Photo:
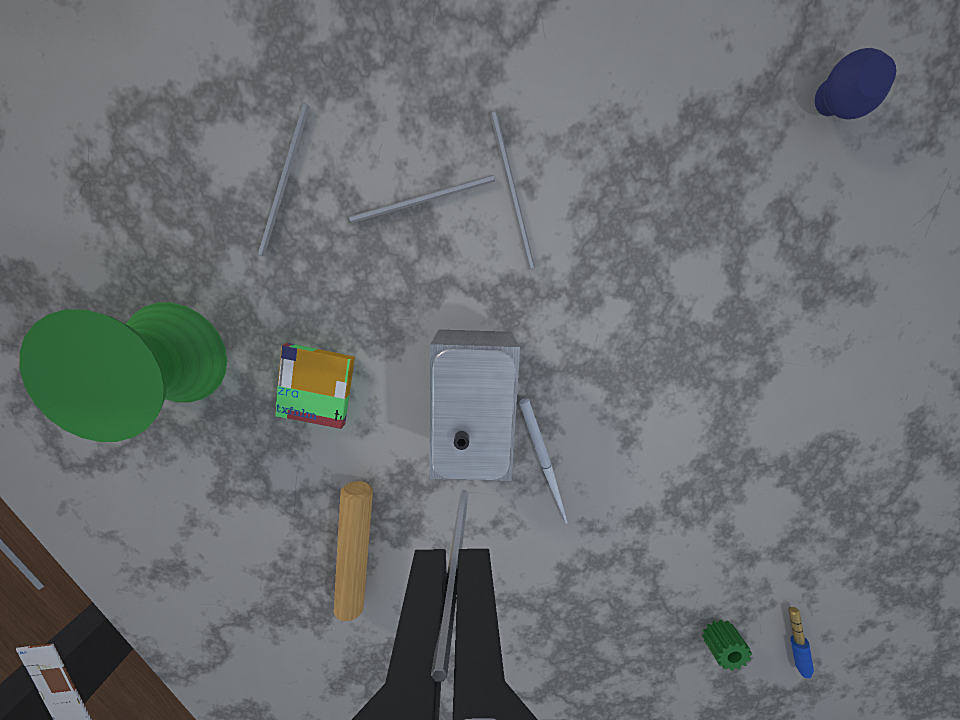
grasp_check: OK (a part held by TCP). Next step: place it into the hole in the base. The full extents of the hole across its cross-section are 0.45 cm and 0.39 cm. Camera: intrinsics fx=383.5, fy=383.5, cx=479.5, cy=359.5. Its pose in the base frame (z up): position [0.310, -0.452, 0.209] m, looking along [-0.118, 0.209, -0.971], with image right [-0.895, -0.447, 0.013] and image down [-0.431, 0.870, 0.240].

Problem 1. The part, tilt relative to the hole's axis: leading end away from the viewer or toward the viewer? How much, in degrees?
5 deg away
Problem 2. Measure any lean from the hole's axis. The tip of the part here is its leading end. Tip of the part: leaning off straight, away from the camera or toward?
Away
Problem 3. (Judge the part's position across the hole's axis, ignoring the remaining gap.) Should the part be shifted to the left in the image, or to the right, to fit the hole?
It should be shifted to the left.
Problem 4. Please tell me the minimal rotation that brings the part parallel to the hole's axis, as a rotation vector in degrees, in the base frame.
[-4, -4, 0]
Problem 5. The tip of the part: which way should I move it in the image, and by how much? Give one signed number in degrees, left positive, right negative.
3°
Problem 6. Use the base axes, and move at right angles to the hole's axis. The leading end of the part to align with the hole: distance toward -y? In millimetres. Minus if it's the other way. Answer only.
8.7
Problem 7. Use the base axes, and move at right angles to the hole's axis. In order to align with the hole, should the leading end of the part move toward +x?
yes
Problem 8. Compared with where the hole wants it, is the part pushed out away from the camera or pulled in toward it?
Pushed out
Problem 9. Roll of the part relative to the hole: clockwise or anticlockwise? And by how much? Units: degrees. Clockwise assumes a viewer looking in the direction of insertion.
Unclear from this view: somewhere between 23 deg clockwise and 11 deg anticlockwise. I'd look again from closer, or from another side.
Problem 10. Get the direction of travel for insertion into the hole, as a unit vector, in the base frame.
[0.00, 0.00, -1.00]
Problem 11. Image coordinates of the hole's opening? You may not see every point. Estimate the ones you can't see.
(461, 442)
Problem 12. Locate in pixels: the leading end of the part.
(464, 493)
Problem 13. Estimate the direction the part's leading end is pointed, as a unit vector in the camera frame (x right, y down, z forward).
[0.03, -0.15, 0.99]
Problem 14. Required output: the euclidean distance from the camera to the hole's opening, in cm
19.0 cm
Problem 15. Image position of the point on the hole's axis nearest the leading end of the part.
(459, 470)
